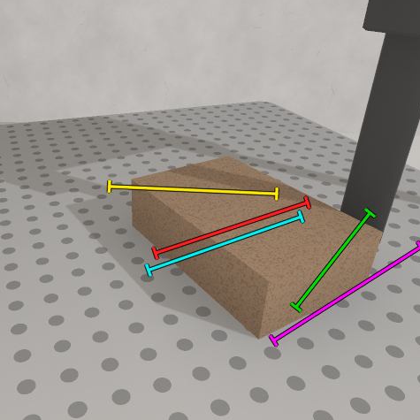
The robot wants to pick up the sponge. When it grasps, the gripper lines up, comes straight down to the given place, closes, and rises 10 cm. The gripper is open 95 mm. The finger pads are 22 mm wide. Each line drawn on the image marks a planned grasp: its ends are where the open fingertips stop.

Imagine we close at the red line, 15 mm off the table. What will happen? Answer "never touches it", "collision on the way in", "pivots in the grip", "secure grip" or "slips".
secure grip
